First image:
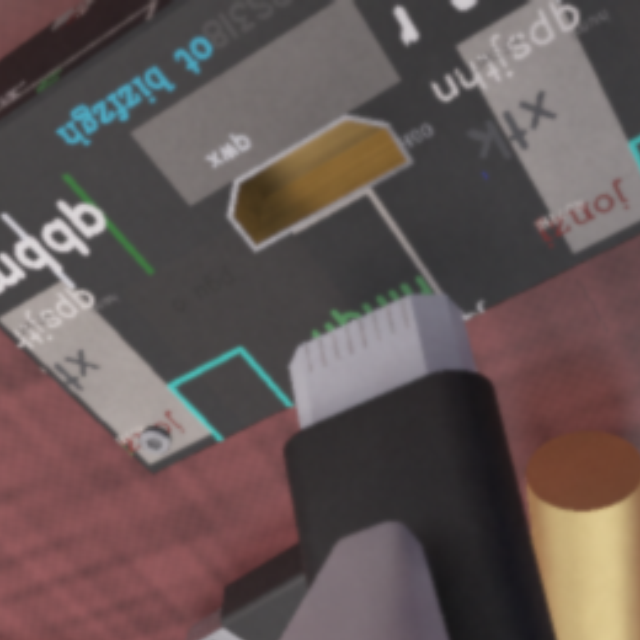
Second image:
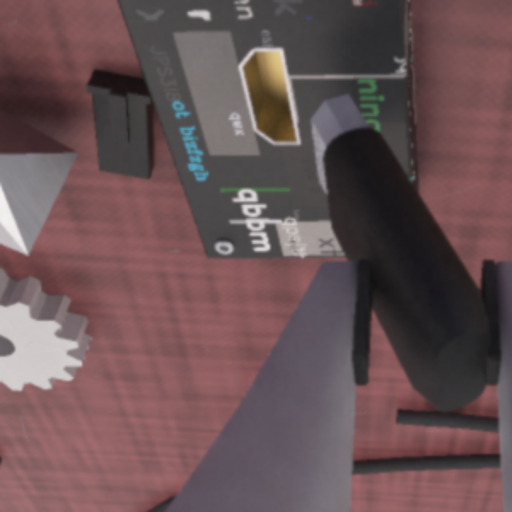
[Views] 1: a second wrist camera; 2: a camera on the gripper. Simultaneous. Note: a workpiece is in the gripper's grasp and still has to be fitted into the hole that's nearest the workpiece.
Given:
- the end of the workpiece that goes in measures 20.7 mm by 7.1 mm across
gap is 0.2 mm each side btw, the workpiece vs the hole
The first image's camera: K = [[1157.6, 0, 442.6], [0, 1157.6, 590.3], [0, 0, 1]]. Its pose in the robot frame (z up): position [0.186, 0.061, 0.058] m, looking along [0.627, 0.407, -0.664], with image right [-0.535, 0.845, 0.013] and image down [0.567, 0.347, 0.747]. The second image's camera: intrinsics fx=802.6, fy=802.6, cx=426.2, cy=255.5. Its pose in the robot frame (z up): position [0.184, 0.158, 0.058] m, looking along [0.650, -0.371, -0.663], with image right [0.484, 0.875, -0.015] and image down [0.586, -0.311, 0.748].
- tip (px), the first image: [367, 332]
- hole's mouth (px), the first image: [310, 178]
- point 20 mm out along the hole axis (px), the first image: [298, 278]
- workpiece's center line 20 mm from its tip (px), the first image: [401, 490]
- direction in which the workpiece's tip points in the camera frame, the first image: [-0.20, -0.93, 0.31]
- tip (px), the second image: [333, 145]
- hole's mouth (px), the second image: [269, 99]
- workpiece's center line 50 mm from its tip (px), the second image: [455, 360]
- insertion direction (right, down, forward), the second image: [0.02, -0.75, 0.66]
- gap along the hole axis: 13 mm
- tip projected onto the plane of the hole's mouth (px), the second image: [339, 100]
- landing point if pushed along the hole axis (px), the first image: [371, 268]
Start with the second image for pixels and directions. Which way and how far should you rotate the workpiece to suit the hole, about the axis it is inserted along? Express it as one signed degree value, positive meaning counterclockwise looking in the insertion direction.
+2°
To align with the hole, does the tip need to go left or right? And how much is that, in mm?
left, 13 mm
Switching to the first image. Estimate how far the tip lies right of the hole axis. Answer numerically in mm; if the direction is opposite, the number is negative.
8
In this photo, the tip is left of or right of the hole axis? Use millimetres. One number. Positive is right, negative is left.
8
